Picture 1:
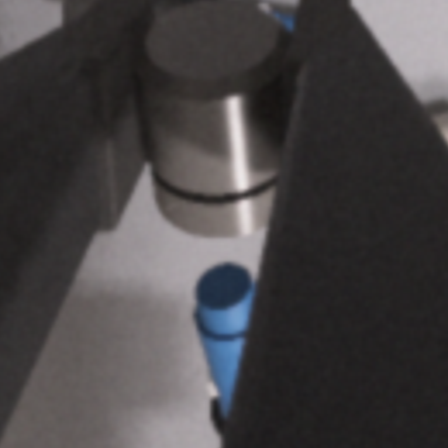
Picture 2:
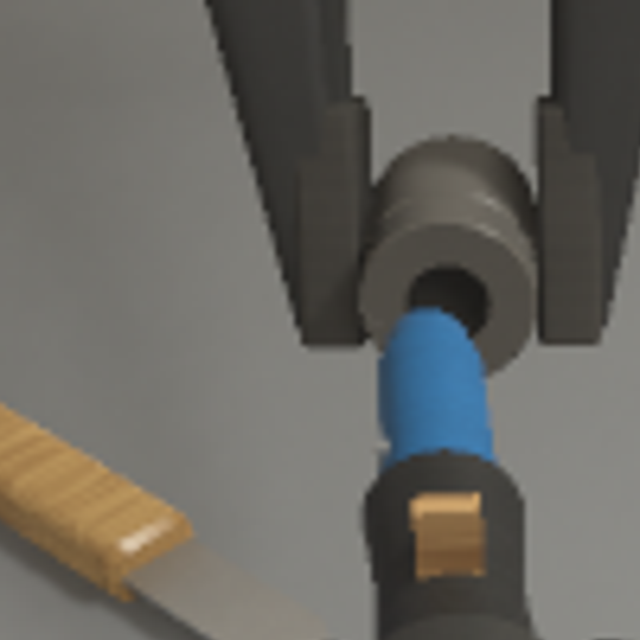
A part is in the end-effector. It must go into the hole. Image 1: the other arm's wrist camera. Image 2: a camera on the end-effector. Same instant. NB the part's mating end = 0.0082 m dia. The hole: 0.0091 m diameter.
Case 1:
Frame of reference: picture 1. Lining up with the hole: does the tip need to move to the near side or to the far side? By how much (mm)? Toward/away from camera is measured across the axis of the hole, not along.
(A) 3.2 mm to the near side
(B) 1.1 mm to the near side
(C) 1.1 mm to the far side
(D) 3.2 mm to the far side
D

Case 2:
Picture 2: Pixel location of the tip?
(427, 344)

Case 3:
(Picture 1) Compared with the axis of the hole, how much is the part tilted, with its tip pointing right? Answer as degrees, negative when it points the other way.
-5

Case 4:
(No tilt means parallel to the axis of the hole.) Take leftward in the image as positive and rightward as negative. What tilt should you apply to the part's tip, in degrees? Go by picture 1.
-5°

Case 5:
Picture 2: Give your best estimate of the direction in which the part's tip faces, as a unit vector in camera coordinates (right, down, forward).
[-0.11, -0.66, 0.74]

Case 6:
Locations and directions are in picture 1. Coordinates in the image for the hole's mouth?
(227, 184)

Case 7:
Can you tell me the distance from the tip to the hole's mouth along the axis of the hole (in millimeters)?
15.8

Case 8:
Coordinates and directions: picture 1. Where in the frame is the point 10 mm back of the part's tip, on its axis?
(235, 329)

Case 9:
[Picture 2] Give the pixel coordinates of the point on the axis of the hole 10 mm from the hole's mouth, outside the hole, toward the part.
(445, 349)

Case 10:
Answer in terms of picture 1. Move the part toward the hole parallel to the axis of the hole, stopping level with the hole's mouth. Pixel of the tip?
(213, 204)

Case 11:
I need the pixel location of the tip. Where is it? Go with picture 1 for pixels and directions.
(223, 285)

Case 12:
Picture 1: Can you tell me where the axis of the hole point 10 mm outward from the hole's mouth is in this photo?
(233, 236)

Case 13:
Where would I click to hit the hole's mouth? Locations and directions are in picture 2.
(448, 305)

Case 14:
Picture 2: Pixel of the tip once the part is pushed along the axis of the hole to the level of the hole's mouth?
(433, 274)

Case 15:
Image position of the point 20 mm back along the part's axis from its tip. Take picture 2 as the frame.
(438, 459)

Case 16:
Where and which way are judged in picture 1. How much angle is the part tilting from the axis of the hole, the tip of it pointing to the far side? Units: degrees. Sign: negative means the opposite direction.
-2

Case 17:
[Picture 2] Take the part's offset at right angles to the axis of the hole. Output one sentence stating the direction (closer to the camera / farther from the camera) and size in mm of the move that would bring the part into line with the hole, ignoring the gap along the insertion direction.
Move it 3.4 mm farther from the camera.

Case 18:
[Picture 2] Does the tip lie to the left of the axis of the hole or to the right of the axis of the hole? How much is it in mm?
1.8 mm left

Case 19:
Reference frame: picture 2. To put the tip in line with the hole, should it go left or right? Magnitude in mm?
1.8 mm right

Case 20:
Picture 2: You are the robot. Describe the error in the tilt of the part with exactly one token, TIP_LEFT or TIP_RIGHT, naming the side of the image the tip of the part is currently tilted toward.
TIP_LEFT

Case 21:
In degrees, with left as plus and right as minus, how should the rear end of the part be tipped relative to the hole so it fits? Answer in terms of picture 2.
+5°
